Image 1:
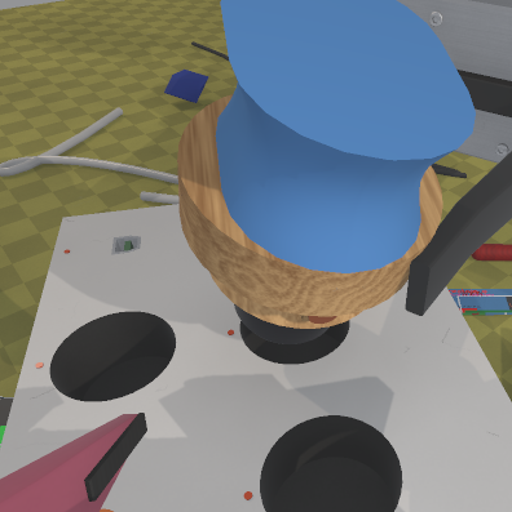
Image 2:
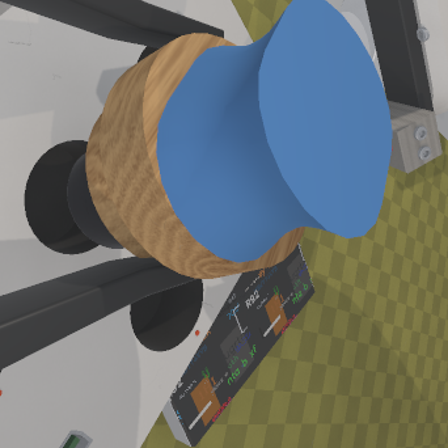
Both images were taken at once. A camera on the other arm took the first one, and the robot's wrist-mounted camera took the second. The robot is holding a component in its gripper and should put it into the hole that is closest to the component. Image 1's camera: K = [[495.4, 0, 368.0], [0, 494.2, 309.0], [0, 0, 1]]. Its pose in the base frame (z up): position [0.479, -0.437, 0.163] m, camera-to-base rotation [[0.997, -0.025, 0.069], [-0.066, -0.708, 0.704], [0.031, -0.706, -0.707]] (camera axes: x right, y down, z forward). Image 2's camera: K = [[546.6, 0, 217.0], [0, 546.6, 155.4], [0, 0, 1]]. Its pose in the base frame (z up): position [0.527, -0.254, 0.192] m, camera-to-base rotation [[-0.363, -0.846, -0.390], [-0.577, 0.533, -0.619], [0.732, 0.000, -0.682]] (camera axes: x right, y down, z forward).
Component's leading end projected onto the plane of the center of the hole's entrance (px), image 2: (87, 196)
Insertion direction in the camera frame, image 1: [-0.03, 0.71, 0.71]
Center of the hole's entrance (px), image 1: (295, 321)
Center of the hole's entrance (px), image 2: (77, 197)
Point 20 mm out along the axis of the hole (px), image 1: (290, 274)
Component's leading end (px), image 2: (110, 198)
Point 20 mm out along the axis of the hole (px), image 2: (117, 200)
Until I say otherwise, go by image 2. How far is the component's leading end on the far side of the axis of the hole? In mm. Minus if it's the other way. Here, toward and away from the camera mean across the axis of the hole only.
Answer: 4
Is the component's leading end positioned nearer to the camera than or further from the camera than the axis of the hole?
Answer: Further
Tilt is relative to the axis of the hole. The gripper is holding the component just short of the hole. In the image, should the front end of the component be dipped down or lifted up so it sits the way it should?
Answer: up
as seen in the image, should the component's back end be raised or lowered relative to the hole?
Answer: it should be lowered.
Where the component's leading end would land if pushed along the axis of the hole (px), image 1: (289, 328)
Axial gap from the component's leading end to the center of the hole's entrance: 12 mm
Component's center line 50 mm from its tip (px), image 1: (317, 174)
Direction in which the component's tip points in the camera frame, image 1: [-0.27, 0.56, 0.78]
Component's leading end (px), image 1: (285, 302)
